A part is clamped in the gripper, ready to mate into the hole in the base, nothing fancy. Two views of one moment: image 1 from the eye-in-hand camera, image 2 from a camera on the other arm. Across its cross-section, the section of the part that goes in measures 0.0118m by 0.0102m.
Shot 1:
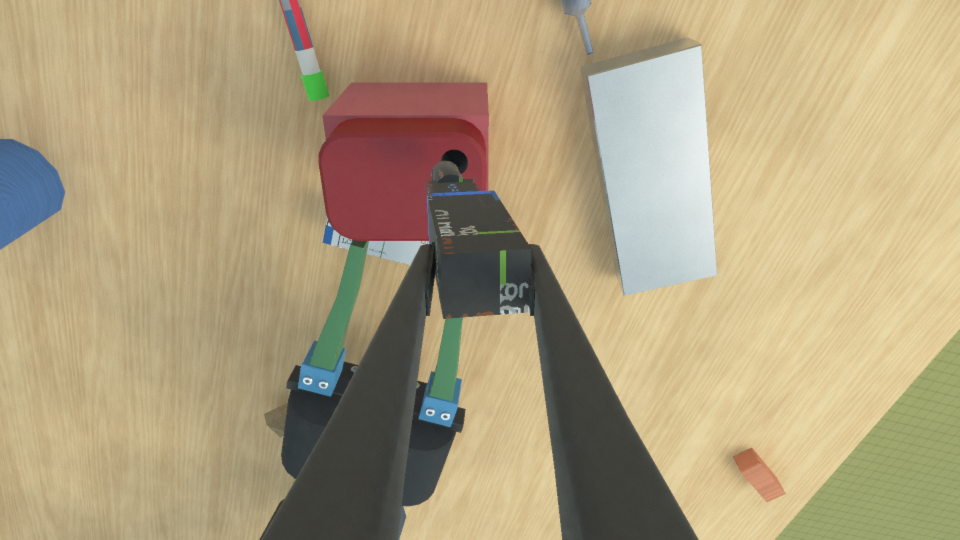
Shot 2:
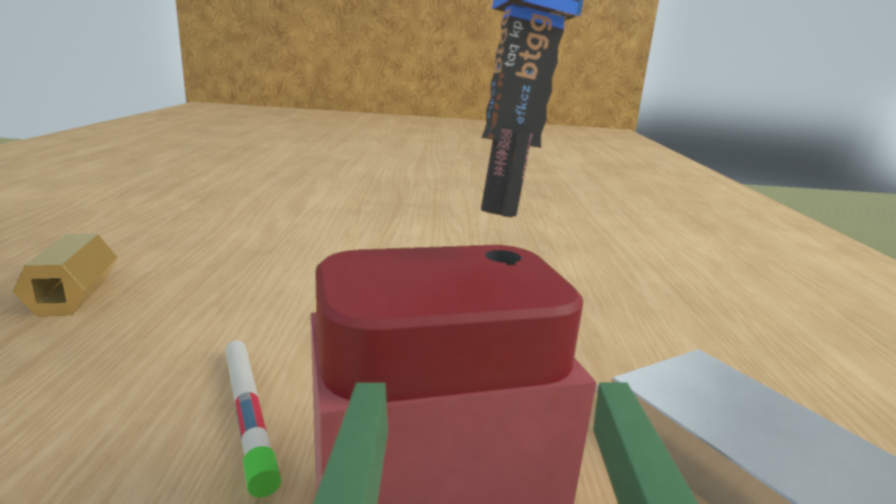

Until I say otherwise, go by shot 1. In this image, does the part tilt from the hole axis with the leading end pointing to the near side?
No
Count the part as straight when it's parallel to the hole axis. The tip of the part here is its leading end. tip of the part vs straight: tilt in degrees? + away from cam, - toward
+9°
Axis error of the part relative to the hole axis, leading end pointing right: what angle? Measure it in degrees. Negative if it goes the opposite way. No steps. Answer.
-7
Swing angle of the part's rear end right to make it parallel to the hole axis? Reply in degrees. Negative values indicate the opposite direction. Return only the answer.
-7
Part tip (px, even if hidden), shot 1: (445, 174)
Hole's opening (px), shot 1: (454, 162)
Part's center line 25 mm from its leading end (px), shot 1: (451, 192)
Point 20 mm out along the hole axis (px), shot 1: (452, 182)
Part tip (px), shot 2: (498, 213)
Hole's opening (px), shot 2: (503, 256)
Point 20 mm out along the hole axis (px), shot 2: (510, 186)
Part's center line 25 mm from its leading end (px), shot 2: (515, 119)
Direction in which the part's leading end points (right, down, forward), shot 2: [-0.16, 0.97, 0.20]
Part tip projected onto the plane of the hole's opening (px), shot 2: (494, 256)
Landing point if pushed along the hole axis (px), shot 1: (447, 162)
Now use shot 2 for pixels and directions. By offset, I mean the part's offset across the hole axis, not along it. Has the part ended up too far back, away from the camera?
No
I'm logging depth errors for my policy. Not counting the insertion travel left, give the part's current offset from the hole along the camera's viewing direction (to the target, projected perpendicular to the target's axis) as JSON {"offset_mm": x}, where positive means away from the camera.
{"offset_mm": -1.0}
